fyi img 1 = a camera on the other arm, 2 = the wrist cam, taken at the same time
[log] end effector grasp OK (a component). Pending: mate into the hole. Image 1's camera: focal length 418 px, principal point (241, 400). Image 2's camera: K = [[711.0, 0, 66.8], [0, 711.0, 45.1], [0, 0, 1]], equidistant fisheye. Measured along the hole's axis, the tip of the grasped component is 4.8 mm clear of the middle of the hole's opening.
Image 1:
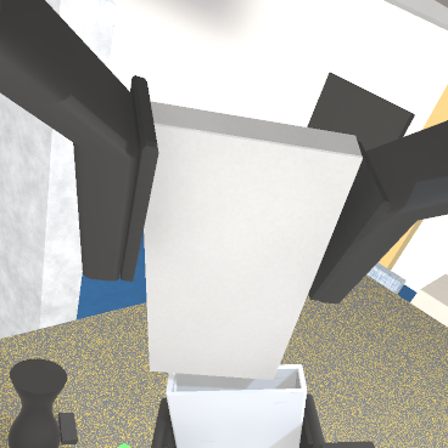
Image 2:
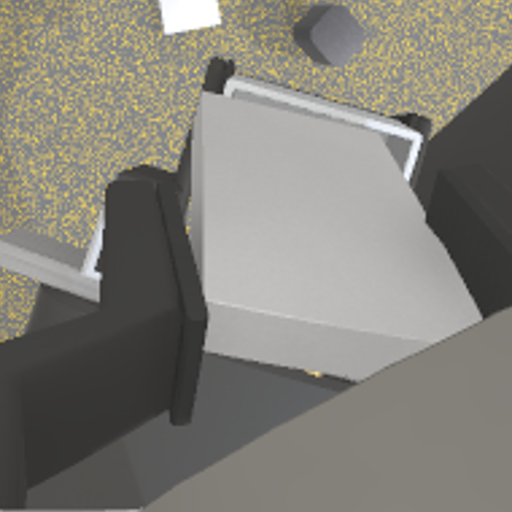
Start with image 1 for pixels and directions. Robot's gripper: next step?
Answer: Tilt the component's tail end 9 deg left and 14 deg away from the camera, pivoting on its tip. Move the component 6.6 mm right. Then push it straight in.
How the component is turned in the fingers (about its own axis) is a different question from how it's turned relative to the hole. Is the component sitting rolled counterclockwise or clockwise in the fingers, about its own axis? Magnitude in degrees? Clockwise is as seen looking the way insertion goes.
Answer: clockwise, 11 deg
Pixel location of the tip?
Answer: (212, 366)
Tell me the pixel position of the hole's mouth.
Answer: (236, 379)
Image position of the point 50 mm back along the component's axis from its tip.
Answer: (240, 209)
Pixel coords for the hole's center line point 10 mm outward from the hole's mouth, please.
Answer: (235, 352)
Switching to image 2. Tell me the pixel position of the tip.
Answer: (287, 128)
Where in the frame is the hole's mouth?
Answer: (318, 136)
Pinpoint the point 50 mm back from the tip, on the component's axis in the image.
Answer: (331, 280)
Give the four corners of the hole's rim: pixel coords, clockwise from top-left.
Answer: (233, 88), (413, 140), (399, 184), (220, 131)
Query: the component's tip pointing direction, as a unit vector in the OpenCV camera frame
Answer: [0.17, -0.27, 0.95]
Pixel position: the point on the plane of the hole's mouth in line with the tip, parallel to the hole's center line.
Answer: (286, 125)
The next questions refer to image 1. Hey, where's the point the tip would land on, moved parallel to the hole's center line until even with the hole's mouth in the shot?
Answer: (213, 378)
